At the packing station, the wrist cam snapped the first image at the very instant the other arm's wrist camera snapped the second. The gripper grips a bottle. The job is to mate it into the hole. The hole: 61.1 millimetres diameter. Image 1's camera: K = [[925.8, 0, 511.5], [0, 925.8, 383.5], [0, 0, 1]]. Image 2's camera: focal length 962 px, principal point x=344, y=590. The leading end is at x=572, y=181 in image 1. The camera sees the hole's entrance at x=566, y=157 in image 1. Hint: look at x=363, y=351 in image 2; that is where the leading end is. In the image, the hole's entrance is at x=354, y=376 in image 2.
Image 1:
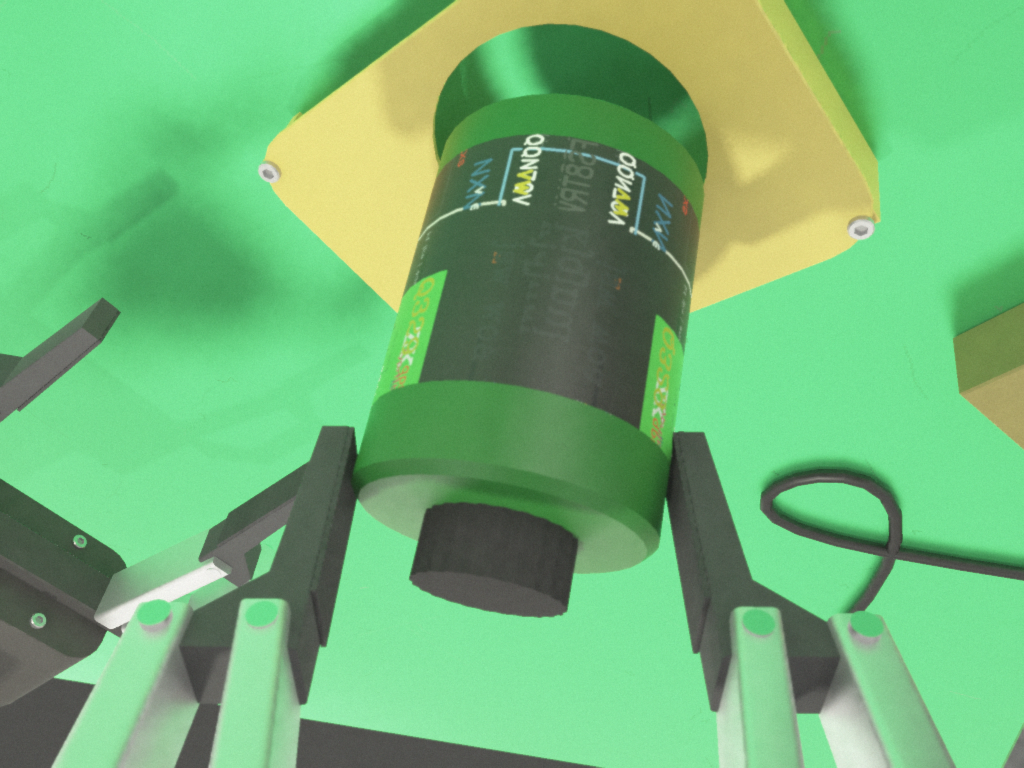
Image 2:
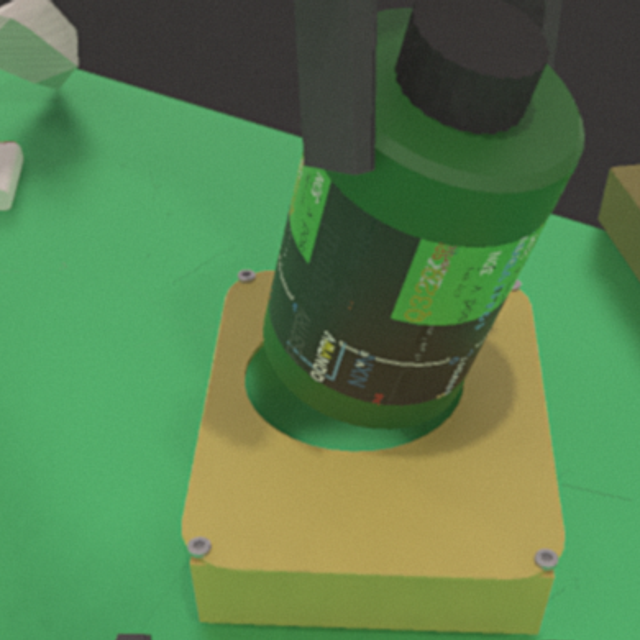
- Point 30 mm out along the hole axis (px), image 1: x=538, y=243
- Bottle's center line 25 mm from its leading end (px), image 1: x=552, y=279
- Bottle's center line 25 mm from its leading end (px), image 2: x=388, y=282
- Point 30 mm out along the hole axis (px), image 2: x=356, y=281
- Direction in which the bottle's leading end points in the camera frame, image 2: [-0.24, 0.47, 0.85]
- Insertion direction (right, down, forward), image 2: [-0.01, 0.63, 0.78]
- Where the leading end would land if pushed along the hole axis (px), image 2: x=362, y=373
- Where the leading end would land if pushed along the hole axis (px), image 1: x=578, y=161
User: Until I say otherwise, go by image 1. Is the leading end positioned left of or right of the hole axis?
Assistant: Right
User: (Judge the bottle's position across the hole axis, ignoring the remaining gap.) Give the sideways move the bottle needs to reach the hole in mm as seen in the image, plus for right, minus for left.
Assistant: -2.8 mm
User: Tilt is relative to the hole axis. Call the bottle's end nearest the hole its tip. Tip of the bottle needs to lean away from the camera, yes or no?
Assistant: Yes
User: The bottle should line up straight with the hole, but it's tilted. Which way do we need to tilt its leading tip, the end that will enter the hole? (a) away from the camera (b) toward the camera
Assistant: a
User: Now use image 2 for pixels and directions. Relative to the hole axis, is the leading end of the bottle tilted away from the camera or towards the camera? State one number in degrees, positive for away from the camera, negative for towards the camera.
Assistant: +9
